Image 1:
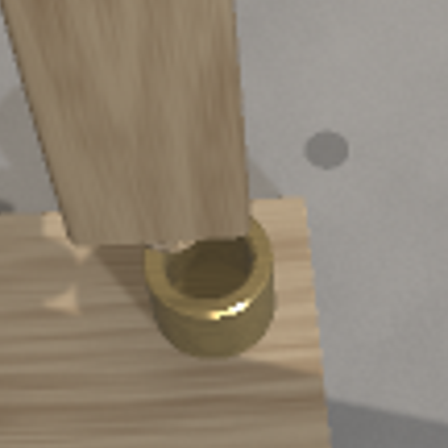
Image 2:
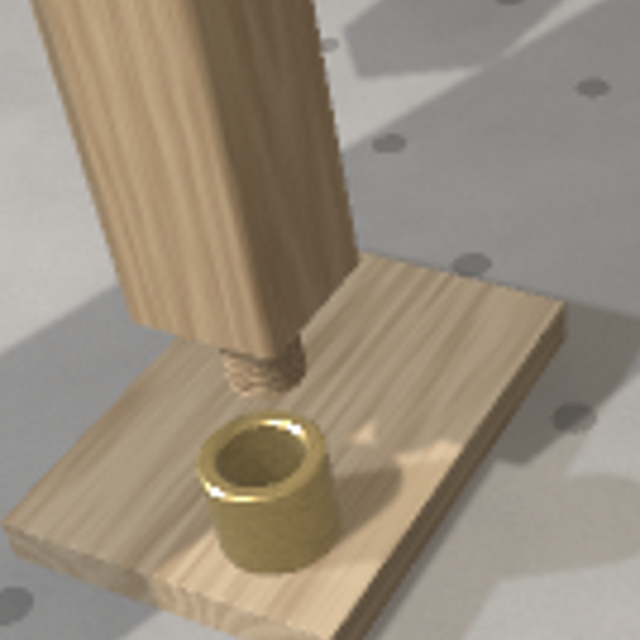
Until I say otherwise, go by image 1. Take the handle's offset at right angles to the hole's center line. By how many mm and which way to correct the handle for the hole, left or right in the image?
4 mm right
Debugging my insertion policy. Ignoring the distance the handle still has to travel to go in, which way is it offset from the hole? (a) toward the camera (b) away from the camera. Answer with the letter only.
b
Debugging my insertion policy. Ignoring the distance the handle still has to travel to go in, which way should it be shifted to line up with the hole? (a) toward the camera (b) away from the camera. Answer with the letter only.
a
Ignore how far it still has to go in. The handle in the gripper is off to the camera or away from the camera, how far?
Away from the camera, 1 mm.
